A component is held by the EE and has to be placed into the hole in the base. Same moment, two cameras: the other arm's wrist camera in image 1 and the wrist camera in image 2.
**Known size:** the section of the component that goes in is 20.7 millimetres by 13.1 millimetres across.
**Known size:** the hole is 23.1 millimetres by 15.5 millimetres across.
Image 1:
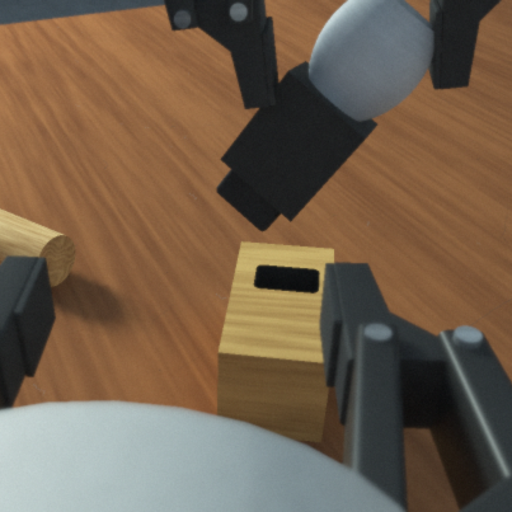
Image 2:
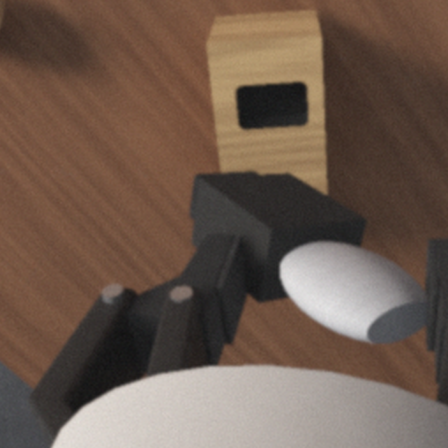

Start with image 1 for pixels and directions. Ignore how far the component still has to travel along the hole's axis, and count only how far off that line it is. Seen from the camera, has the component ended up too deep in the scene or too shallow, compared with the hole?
Too shallow
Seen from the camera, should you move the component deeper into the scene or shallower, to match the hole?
Deeper
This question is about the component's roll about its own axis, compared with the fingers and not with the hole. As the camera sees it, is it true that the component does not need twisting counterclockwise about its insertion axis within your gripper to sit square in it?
No
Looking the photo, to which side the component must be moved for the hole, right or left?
Right
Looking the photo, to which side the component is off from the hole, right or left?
Left
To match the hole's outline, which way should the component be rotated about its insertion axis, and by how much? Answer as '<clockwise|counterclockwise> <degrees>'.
counterclockwise 17
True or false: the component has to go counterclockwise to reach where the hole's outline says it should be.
True.
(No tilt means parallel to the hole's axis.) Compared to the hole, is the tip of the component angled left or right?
Left.
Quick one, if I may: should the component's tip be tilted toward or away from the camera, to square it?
Toward
